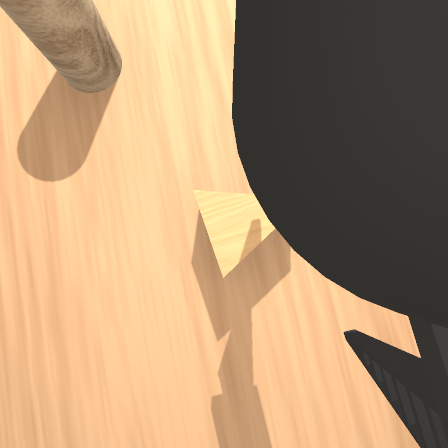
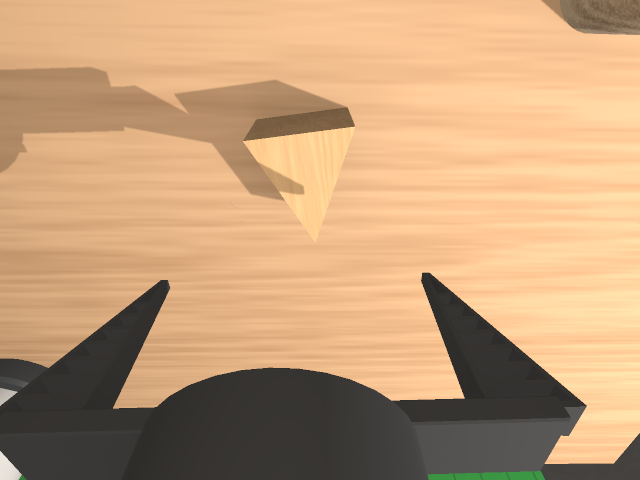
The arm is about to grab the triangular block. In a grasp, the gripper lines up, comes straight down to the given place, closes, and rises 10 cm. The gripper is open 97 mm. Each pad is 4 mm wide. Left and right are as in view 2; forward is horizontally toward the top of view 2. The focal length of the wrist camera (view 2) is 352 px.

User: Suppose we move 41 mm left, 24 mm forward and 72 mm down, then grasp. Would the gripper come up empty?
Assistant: Yes.

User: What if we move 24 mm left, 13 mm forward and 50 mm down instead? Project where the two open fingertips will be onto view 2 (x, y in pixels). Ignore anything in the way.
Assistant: (150, 199) and (349, 193)

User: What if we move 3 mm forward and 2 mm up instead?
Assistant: (164, 281) and (424, 273)

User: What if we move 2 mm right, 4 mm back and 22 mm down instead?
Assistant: (191, 259) and (411, 253)

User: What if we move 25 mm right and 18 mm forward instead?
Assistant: (229, 244) and (499, 236)

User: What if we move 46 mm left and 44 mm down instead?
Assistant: (105, 228) and (303, 222)

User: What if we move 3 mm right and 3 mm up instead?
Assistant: (173, 289) and (430, 281)

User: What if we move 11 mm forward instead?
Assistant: (162, 260) and (426, 252)
